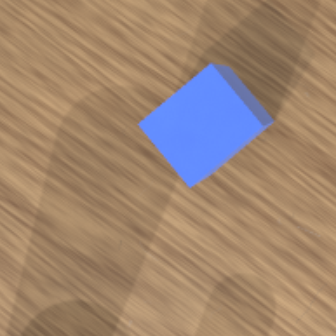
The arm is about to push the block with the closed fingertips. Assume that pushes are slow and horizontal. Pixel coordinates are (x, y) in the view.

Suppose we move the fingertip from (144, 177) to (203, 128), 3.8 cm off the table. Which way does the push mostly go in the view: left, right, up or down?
right

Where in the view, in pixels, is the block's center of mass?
(210, 122)

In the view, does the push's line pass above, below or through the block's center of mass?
Through it

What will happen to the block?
It slides along with almost no turn.
